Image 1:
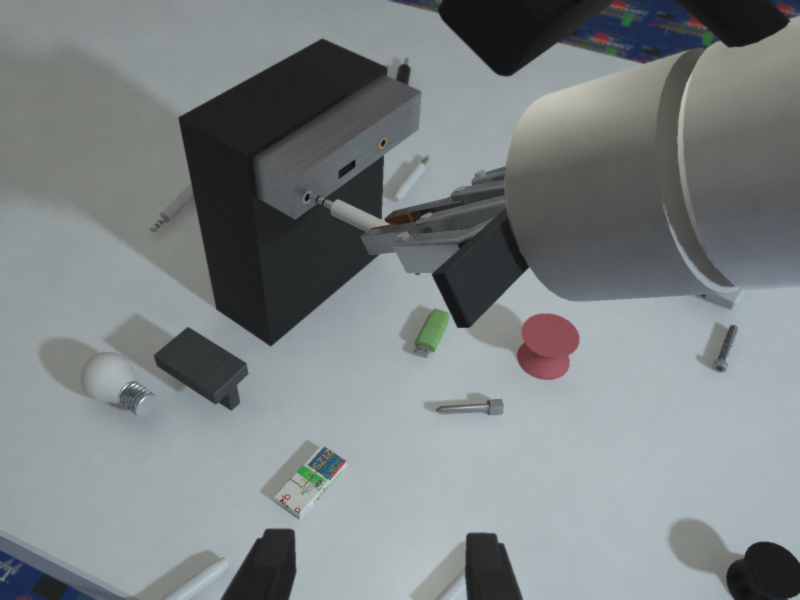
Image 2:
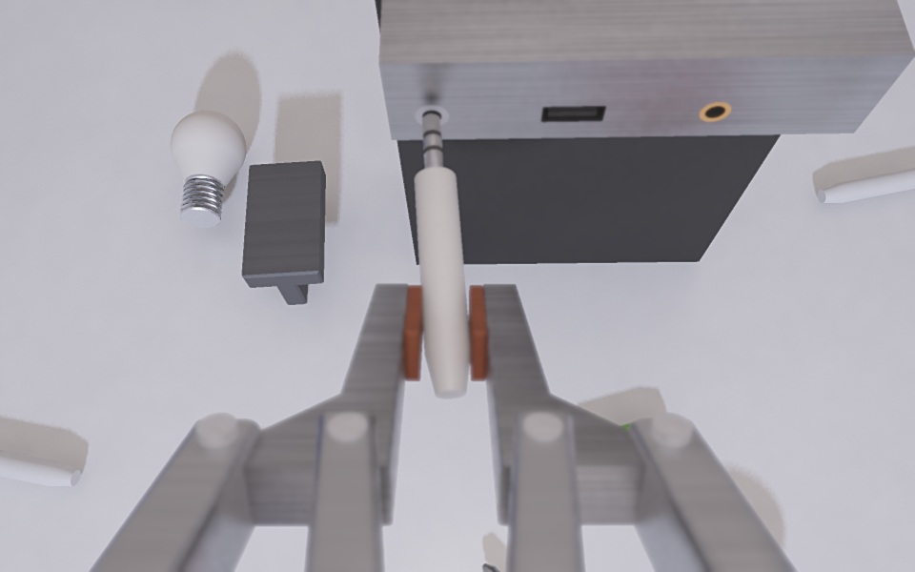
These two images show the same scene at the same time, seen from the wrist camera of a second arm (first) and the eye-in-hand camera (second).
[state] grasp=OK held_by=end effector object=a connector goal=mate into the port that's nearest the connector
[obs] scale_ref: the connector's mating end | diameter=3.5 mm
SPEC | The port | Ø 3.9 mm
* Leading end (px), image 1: (310, 195)
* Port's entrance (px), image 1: (307, 197)
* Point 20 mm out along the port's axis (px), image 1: (340, 216)
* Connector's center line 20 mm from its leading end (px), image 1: (346, 212)
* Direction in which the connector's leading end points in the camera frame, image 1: [-0.83, -0.43, 0.35]
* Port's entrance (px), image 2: (432, 116)
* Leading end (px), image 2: (430, 117)
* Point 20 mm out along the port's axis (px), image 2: (430, 203)
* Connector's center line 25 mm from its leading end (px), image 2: (439, 230)
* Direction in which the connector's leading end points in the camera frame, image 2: [-0.07, -0.91, 0.42]
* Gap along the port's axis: 2.1 mm
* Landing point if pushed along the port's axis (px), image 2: (431, 108)
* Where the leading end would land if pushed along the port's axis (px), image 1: (307, 193)

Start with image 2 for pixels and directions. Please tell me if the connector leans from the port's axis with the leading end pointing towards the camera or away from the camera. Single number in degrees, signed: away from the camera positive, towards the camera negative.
0

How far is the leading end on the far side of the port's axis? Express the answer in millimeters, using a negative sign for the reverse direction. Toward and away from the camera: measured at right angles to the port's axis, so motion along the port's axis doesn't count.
-2.2

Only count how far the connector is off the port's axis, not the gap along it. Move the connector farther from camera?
Yes

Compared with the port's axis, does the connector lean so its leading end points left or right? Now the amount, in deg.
4 degrees left

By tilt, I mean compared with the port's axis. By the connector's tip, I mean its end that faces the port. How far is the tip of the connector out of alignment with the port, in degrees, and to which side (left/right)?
4 degrees, left
